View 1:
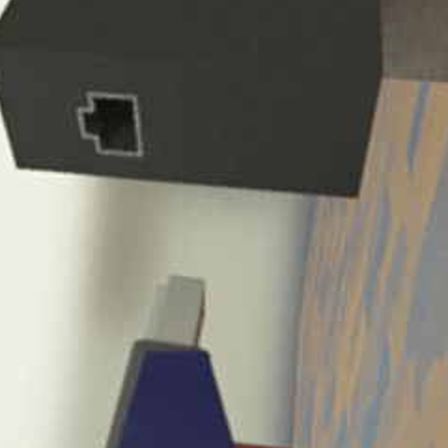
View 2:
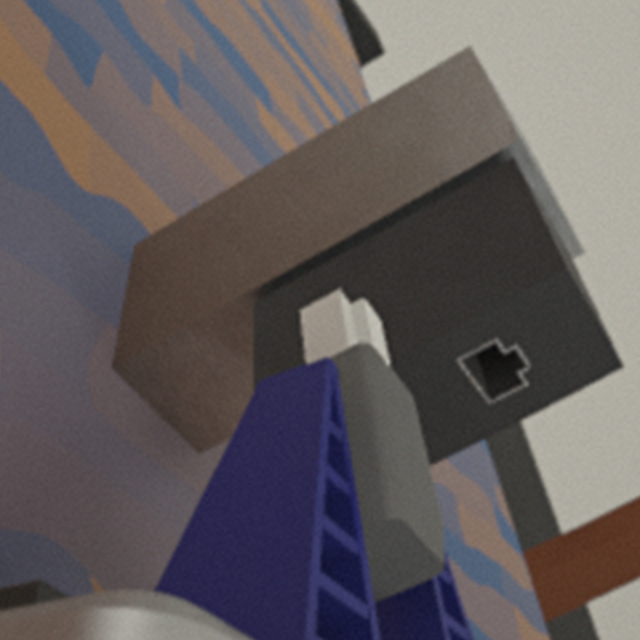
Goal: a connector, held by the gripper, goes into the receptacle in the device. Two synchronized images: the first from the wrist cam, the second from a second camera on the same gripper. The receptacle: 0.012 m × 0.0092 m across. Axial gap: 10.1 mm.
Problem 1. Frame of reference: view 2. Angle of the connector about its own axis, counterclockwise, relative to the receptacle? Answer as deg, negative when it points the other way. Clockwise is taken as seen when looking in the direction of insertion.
-1

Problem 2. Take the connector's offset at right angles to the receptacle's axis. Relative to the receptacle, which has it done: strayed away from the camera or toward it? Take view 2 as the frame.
toward

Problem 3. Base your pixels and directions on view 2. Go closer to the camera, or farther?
Farther.

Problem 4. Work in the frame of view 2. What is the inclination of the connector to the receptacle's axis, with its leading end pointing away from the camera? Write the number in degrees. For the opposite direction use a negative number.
0

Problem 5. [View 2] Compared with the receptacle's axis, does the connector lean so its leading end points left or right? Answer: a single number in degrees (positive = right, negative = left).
-1

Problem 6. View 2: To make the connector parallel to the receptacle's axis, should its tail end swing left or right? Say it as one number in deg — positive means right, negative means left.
-1
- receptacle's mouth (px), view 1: (116, 125)
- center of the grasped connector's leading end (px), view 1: (188, 294)
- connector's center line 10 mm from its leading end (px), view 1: (178, 339)
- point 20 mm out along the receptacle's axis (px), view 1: (87, 213)
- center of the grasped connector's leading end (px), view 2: (339, 325)
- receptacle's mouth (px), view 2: (493, 372)
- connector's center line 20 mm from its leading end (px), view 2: (354, 415)
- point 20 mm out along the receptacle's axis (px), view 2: (518, 453)
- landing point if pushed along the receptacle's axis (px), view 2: (334, 286)
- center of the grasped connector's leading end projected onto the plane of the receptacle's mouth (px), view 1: (195, 253)

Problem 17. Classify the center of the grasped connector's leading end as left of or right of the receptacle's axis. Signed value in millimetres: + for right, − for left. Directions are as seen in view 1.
19
